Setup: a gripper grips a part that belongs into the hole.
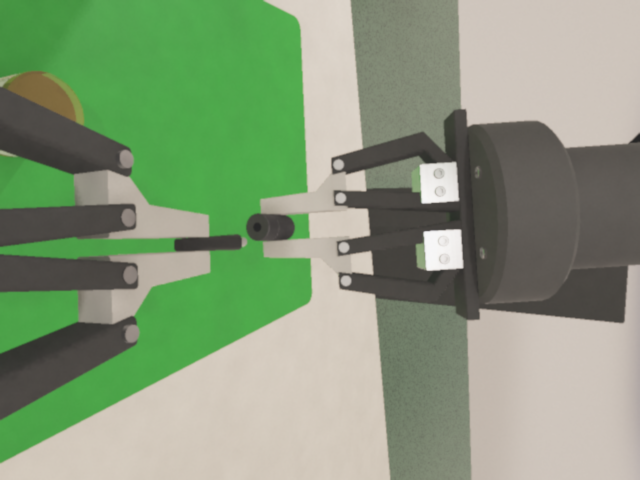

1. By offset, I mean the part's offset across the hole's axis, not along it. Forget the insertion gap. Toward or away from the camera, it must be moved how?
Away from the camera
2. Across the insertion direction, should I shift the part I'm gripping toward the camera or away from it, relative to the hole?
I should shift it away from the camera.
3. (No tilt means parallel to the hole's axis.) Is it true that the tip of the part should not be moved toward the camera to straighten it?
No
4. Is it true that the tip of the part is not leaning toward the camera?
Yes
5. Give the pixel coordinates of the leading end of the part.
[243, 241]
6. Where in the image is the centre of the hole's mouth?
[257, 227]
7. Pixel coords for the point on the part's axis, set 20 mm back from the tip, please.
[220, 242]
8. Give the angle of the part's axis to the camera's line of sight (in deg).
24
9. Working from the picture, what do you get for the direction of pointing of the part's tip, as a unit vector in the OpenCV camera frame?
[0.26, -0.02, 0.97]
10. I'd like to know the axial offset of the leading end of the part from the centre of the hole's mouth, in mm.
12.8
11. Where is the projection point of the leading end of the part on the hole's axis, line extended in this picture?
[240, 226]
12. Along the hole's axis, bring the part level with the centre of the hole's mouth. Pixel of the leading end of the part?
[260, 241]
